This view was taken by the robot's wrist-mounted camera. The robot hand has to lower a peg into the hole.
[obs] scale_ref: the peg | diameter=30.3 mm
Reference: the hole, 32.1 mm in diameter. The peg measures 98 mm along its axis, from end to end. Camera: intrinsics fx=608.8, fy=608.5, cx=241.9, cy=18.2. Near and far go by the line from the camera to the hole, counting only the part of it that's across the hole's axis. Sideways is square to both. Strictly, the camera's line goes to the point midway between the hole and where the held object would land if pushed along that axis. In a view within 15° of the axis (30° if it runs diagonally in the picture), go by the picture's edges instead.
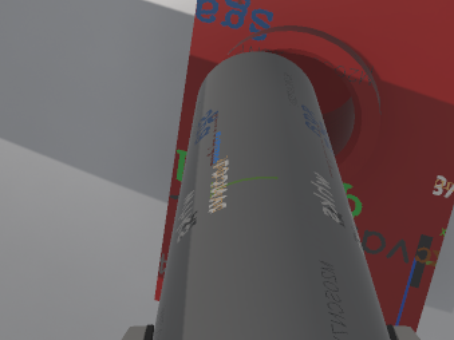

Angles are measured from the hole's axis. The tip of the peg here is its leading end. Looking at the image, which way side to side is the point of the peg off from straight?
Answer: Left
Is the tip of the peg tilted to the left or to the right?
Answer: The tip is tilted to the left.
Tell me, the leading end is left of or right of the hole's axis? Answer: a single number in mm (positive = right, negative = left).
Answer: -8.5
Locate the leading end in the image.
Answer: [256, 108]
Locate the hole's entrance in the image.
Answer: [290, 115]
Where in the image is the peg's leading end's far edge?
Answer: [235, 159]
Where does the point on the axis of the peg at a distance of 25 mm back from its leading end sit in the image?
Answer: [259, 156]
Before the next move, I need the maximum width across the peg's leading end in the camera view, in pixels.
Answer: 121
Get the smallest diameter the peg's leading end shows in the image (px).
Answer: 111
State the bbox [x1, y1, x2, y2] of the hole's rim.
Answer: [229, 55, 354, 172]
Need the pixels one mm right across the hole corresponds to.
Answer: 4.0
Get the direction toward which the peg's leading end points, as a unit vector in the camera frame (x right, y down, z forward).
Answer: [0.00, -0.26, 0.97]
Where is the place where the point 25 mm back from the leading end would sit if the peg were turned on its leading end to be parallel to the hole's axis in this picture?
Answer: [232, 154]
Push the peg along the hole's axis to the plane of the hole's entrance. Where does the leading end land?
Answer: [260, 102]
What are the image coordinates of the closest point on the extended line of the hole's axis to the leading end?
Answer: [287, 122]
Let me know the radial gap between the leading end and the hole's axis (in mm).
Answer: 8.5
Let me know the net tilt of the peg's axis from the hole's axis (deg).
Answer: 13
